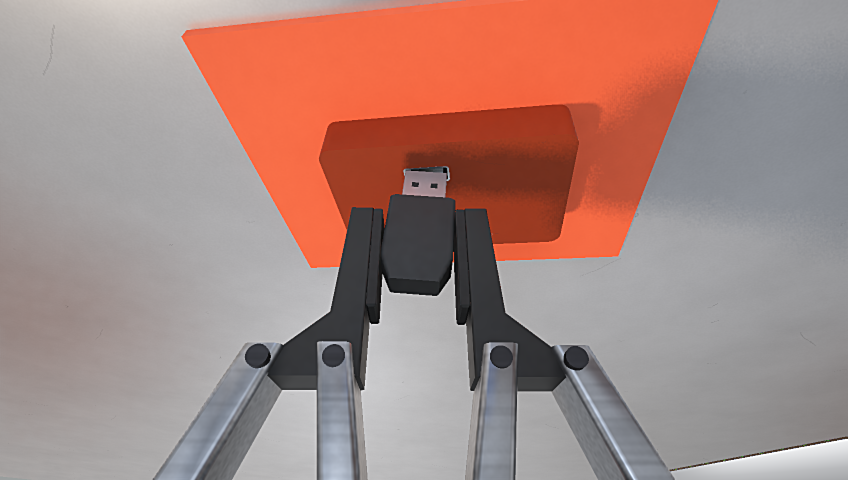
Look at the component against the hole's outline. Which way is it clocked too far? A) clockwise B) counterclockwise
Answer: A

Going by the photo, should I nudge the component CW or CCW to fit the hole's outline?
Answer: Nudge it 8° CCW.

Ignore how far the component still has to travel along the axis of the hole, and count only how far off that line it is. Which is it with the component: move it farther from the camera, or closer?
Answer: Move it farther from the camera, 0.7 mm.

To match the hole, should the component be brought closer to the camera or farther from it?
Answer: Farther

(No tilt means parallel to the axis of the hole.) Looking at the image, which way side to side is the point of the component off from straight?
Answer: Right

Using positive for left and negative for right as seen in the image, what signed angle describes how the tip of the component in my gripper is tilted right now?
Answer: -2°

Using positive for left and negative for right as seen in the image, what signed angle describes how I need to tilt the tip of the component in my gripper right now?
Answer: 2°
